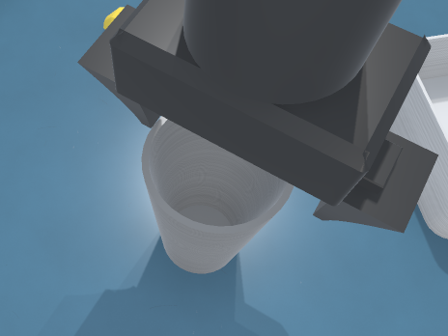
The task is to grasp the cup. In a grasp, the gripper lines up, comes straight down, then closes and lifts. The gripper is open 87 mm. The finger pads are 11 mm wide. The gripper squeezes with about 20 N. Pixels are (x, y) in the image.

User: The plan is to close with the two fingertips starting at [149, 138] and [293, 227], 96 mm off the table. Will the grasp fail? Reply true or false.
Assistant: false
